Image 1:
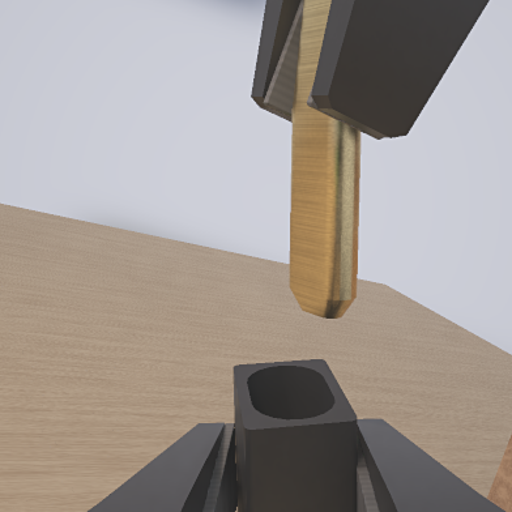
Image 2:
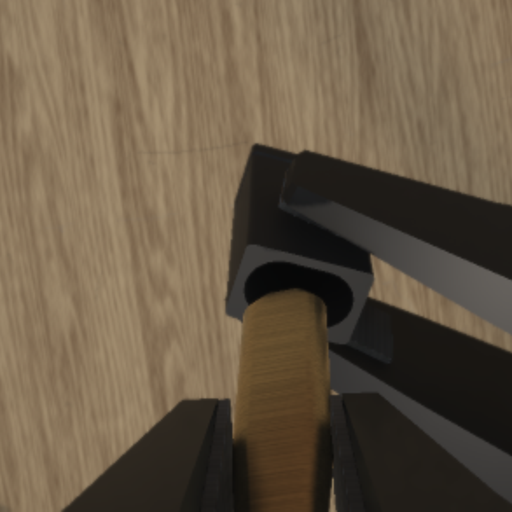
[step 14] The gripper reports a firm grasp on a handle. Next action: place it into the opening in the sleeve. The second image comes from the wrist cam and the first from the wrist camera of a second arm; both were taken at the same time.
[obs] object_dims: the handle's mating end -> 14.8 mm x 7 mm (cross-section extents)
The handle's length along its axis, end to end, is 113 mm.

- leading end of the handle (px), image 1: [321, 312]
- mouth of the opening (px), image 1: [289, 389]
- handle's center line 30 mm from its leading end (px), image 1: [325, 146]
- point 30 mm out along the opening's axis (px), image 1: [286, 220]
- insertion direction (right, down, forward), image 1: [0.02, 0.99, 0.13]
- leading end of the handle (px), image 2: [284, 300]
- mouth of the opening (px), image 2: [298, 295]
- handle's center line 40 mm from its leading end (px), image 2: [282, 474]
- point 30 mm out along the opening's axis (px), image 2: [303, 410]
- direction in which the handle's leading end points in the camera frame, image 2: [0.06, -0.37, 0.93]
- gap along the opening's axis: 12 mm
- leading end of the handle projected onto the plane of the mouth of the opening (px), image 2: [284, 261]
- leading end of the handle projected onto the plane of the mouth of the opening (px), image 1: [322, 375]
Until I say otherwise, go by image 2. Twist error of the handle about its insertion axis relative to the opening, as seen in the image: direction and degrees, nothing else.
counterclockwise 30.2°
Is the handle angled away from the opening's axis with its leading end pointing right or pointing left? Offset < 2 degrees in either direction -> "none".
none
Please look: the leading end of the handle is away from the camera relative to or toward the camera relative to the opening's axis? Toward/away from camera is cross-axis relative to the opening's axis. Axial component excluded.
toward
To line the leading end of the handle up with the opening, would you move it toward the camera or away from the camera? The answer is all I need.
away
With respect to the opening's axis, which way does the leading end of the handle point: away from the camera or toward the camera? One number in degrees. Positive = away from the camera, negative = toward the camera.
2.7
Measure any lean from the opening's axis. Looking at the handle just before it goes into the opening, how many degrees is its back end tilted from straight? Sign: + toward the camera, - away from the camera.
+2.7°
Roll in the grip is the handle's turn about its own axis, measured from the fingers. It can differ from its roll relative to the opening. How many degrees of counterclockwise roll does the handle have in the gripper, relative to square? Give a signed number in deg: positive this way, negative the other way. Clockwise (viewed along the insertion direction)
10.9
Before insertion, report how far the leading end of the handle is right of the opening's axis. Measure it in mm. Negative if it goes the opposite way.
-3
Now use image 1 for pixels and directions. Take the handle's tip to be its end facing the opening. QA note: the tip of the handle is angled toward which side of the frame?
Left
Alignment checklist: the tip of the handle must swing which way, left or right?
right
